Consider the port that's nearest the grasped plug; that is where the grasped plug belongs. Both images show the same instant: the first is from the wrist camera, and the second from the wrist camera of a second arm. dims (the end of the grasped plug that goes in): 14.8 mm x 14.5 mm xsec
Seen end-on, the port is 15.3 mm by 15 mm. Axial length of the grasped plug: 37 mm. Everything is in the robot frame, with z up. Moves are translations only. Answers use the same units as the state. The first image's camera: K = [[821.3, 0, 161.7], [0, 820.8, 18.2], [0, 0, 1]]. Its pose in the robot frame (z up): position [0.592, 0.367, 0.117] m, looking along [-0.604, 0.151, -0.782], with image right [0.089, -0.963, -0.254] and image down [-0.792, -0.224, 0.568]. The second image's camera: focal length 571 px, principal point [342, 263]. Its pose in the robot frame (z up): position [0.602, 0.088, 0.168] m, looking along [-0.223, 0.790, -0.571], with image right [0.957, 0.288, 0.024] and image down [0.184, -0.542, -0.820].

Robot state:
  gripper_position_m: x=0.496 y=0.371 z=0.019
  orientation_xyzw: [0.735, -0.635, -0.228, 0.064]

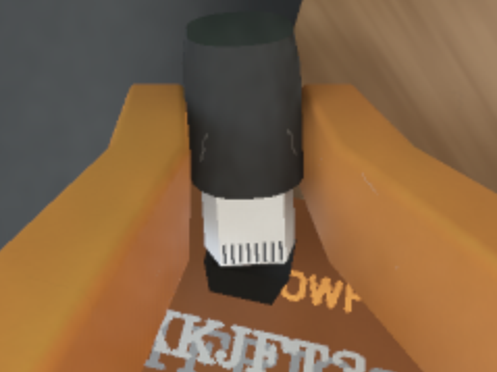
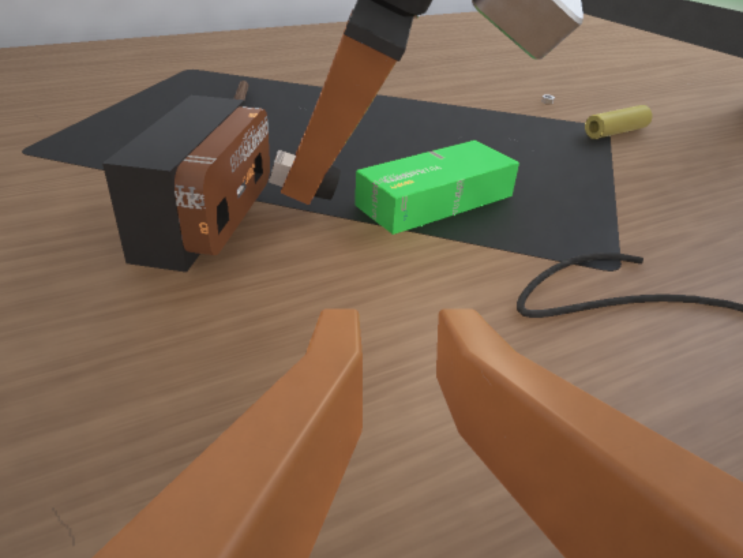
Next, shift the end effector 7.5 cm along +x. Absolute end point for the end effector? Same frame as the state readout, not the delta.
x=0.571 y=0.371 z=0.019
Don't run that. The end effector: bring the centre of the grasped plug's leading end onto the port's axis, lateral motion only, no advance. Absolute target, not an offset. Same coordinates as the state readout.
x=0.496 y=0.371 z=0.016
